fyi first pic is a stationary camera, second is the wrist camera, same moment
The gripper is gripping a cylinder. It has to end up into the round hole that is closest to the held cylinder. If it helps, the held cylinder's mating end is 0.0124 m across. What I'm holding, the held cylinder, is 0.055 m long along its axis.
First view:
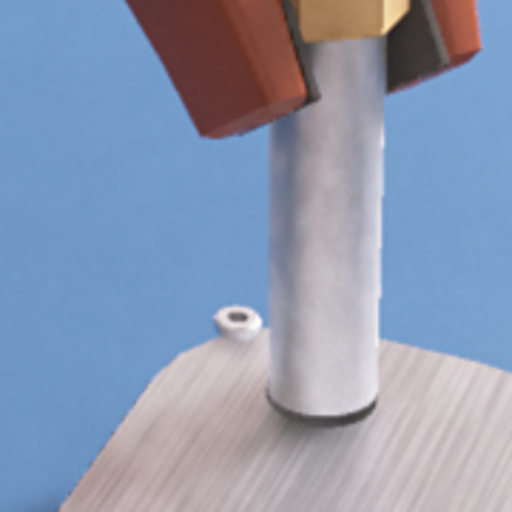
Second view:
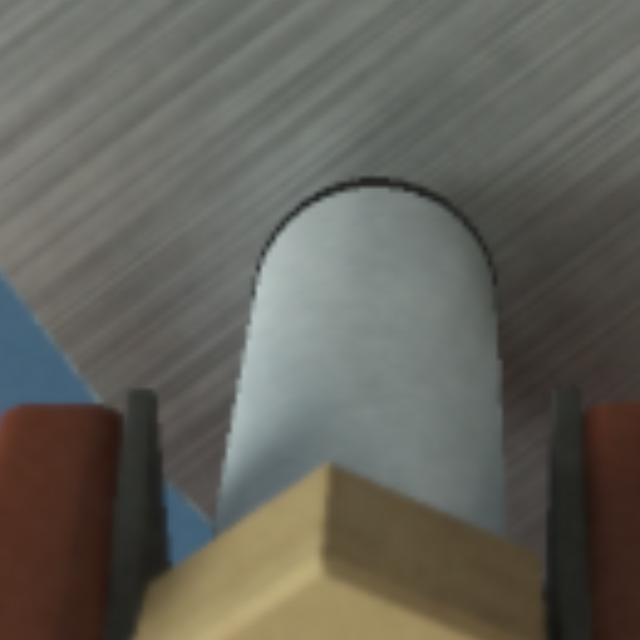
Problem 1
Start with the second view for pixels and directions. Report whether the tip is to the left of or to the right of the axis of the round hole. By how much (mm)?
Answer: 0.0 mm
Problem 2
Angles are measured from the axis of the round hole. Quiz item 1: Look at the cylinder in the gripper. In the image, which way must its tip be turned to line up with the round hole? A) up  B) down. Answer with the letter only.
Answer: B
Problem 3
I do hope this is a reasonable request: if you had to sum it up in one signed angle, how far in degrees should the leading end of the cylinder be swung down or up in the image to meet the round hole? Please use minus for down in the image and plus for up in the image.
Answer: -7°
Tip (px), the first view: (322, 389)
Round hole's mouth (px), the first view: (321, 395)
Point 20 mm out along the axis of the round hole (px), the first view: (335, 248)
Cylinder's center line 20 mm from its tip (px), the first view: (324, 233)
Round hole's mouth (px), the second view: (375, 300)
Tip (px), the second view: (375, 303)
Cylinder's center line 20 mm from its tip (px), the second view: (366, 438)
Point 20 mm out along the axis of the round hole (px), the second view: (368, 384)
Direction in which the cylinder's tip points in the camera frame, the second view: [-0.02, -0.16, 0.99]
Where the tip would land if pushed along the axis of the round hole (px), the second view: (375, 299)
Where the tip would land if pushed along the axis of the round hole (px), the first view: (321, 395)
